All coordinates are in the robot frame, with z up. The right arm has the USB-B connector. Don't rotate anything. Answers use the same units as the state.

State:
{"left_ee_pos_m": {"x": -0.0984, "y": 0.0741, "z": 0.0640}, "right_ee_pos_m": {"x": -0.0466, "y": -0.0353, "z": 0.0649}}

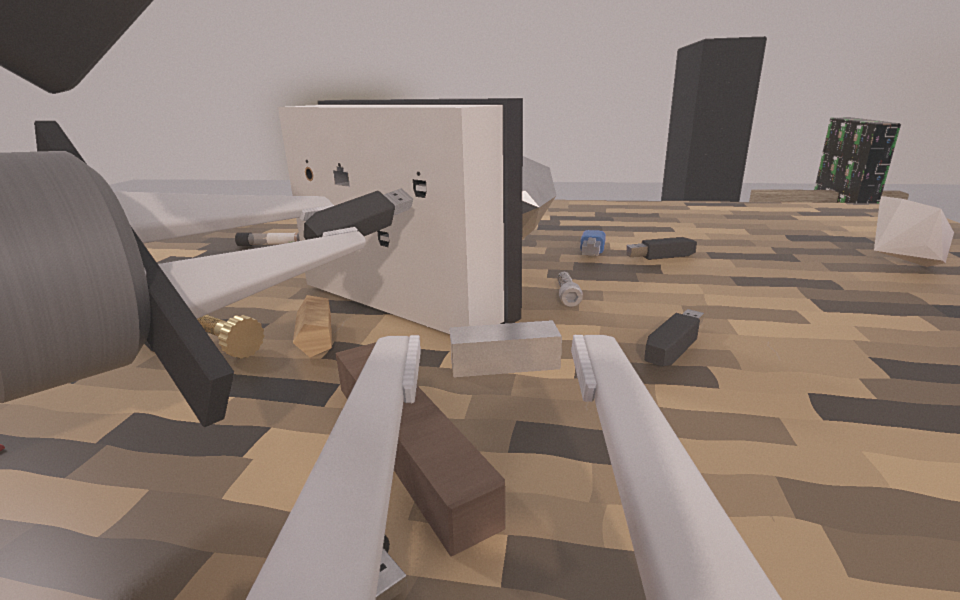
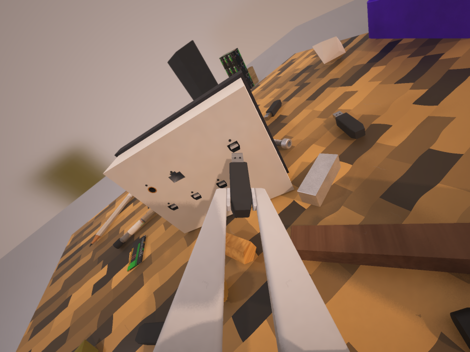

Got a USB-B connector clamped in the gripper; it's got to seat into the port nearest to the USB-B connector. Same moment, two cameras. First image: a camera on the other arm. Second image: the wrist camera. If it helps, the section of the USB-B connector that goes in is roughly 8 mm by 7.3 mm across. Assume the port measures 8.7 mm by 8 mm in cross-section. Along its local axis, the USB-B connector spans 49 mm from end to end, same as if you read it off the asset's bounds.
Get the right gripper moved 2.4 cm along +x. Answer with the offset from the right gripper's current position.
{"x": 0.0240, "y": 0.0000, "z": 0.0000}
